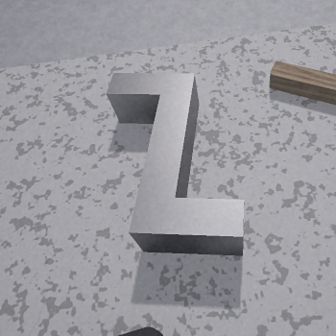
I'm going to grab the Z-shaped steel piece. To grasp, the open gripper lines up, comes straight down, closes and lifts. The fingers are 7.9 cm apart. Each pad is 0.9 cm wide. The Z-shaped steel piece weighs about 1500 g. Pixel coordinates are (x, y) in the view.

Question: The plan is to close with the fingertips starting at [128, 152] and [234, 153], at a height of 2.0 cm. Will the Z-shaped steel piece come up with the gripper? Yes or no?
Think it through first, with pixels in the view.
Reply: Way in: clear.
The fingers overlap it by 1.4 cm from their tips.
Width at the pads: 2.4 cm
Once gripped, the pads press on it head-on.
Weight: about 1500 g
Center of mass: [171, 154], 0.1 cm horizontally from the middle of where it's gripped
The pads can hold that.
Answer: Yes
